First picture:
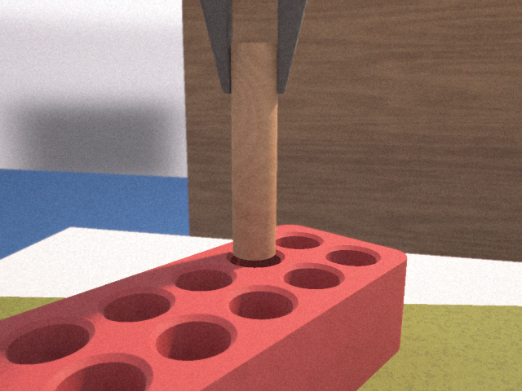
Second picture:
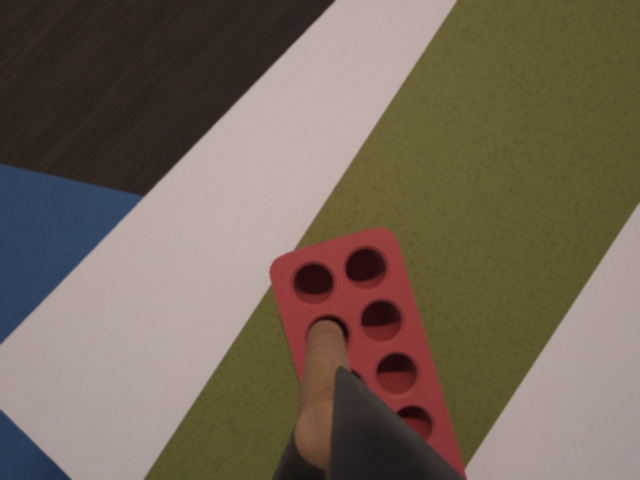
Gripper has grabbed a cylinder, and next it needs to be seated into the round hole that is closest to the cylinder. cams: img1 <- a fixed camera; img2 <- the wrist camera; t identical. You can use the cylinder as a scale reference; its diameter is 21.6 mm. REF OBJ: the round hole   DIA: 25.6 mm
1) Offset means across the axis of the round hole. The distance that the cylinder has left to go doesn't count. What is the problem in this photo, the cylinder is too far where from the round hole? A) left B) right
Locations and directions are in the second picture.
A
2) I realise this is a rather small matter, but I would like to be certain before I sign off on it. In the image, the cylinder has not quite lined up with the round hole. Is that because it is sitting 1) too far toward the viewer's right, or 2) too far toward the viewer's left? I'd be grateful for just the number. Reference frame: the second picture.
2
